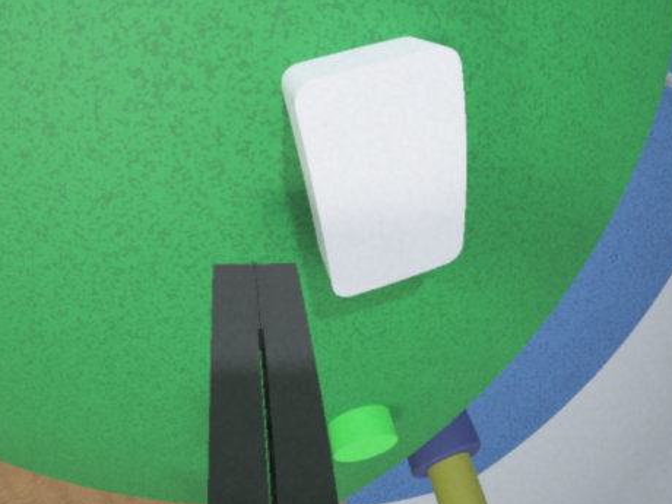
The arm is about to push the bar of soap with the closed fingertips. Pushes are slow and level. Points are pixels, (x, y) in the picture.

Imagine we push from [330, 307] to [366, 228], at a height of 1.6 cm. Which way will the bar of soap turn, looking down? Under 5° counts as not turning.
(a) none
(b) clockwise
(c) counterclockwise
a
